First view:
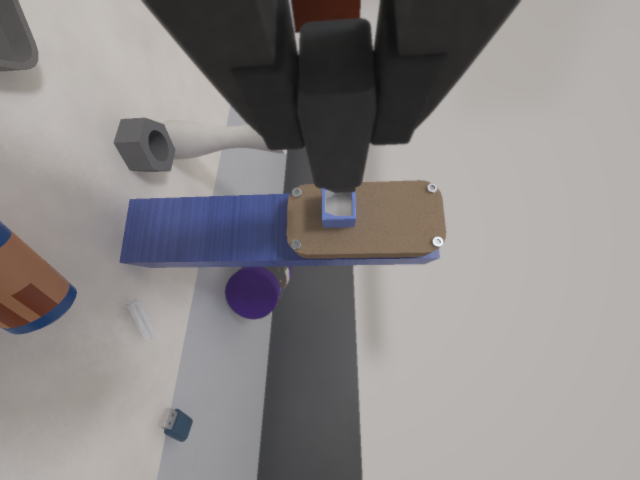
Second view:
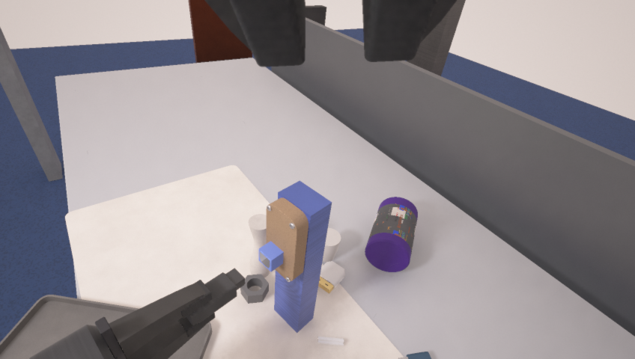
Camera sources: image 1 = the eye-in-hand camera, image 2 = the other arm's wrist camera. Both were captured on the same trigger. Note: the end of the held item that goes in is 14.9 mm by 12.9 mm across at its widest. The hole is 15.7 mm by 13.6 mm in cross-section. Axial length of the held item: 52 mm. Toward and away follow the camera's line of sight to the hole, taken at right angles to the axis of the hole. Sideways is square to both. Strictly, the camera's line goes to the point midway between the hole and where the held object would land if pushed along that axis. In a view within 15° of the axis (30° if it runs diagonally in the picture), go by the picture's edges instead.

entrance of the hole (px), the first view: (338, 201)
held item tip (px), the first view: (337, 175)
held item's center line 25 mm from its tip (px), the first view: (337, 137)
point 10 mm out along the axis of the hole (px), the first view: (338, 193)
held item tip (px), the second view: (240, 277)
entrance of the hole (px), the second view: (264, 260)
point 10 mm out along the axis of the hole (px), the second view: (256, 266)
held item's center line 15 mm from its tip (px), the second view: (225, 286)
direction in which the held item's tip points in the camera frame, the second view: [0.69, -0.38, 0.61]
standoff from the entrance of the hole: 28.3 mm
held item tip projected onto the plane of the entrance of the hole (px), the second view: (264, 260)
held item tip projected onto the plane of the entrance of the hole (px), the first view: (338, 201)
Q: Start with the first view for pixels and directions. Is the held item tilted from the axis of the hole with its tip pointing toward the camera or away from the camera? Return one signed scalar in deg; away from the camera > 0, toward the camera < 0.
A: 0.0
